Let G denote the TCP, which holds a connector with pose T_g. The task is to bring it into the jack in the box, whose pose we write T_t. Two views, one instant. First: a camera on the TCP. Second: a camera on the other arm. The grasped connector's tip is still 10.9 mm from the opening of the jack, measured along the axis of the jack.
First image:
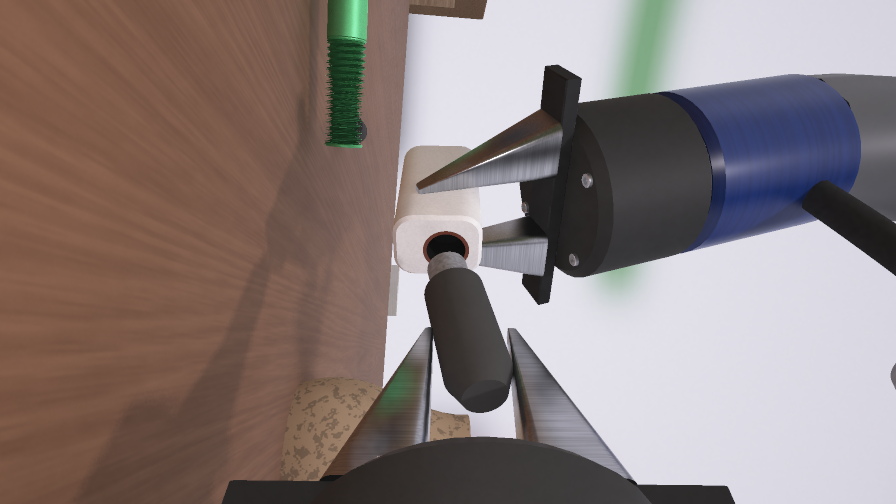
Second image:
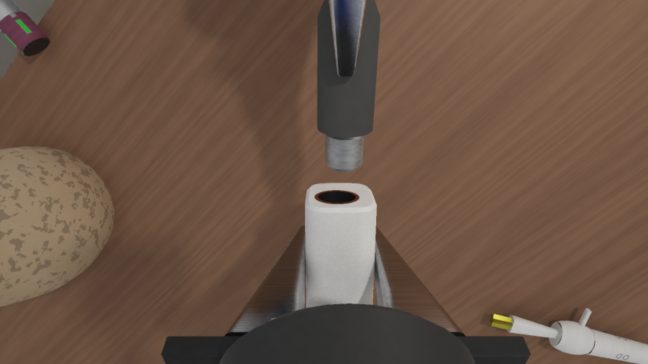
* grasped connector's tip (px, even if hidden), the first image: (445, 264)
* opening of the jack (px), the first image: (446, 250)
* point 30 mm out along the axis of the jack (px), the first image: (445, 309)
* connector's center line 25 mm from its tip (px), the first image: (461, 315)
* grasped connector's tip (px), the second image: (343, 166)
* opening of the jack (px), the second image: (336, 196)
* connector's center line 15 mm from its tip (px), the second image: (345, 124)
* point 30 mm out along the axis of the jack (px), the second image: (337, 110)
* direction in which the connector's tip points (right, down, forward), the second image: [-0.01, 0.89, 0.45]
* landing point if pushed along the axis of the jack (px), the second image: (343, 196)
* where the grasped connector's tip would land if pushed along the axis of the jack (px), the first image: (446, 245)

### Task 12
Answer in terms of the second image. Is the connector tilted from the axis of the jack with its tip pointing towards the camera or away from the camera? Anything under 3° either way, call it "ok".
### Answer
away

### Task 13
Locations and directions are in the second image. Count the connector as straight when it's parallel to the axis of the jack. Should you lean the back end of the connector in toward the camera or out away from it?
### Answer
away

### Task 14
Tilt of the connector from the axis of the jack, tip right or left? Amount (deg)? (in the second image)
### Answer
left, 1°

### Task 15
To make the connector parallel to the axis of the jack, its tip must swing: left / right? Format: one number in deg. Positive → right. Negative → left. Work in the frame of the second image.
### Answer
+1

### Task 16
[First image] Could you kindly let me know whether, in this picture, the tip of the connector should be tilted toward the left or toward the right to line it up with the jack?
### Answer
The tip should be tilted toward the right.

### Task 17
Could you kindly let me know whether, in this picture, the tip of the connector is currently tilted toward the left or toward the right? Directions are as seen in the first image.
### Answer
The tip is tilted toward the left.
